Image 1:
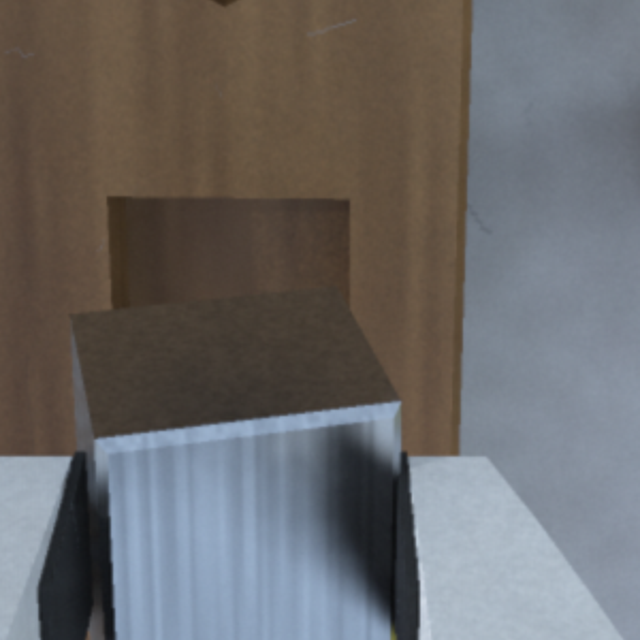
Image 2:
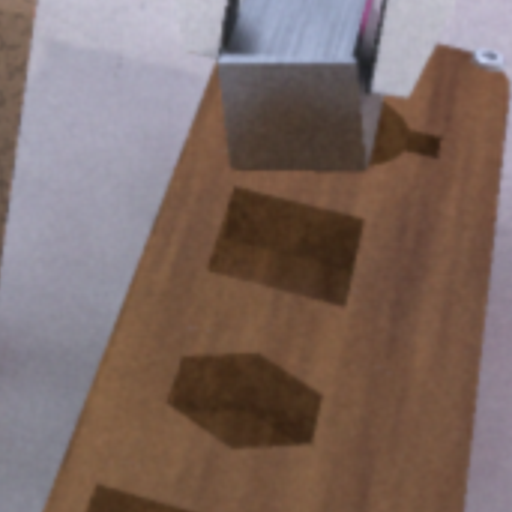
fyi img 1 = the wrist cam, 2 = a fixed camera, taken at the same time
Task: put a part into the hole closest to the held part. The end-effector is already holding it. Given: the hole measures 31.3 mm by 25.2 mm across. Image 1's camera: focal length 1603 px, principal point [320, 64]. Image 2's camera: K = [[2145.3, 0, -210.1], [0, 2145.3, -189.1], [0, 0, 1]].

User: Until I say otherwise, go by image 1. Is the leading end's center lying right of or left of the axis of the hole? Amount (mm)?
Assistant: 0 mm
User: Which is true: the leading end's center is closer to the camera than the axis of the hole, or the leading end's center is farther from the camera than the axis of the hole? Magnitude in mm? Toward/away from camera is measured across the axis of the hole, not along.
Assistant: closer, 2 mm
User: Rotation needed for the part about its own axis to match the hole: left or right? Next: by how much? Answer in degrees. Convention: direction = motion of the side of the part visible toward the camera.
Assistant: 0°
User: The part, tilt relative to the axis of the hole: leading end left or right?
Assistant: left
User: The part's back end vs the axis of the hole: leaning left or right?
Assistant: right
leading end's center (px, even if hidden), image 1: [207, 443]
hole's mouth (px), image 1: [230, 334]
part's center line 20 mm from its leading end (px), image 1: [249, 574]
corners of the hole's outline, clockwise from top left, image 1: [106, 196], [350, 199], [348, 464], [118, 461]
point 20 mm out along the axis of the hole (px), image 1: [213, 432]
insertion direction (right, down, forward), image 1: [0.03, -0.30, 0.95]
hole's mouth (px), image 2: [287, 244]
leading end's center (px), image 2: [309, 134]
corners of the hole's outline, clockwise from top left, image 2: [233, 185], [364, 218], [345, 307], [206, 270]
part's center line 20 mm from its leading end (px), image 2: [298, 33]
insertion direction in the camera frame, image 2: [-0.08, 0.92, 0.39]
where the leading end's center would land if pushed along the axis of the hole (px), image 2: [286, 249]
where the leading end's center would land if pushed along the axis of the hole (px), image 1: [229, 318]
